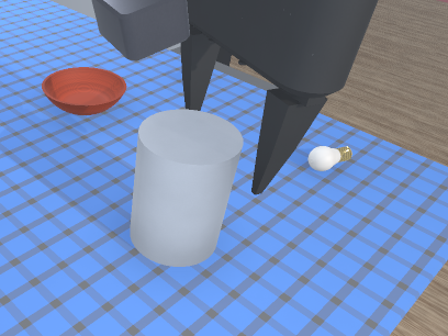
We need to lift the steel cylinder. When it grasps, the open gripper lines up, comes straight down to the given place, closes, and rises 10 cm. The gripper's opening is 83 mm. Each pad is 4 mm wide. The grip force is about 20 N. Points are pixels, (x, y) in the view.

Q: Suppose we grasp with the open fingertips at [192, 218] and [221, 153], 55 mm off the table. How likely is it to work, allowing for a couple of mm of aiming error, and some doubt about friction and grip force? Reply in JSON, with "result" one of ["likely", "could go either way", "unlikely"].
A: {"result": "could go either way"}
